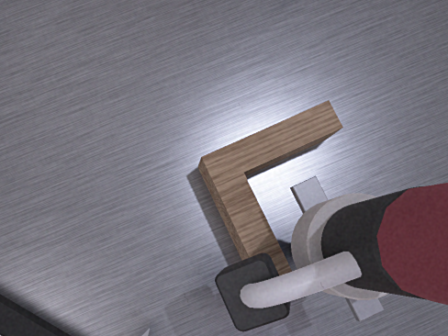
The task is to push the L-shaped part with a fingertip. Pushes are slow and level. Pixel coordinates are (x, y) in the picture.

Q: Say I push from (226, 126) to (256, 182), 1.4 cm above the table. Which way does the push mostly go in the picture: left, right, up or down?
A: down

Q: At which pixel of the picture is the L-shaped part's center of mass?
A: (259, 184)

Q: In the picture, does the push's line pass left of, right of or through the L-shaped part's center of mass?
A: Through it

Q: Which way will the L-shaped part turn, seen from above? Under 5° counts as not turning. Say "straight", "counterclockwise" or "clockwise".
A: straight
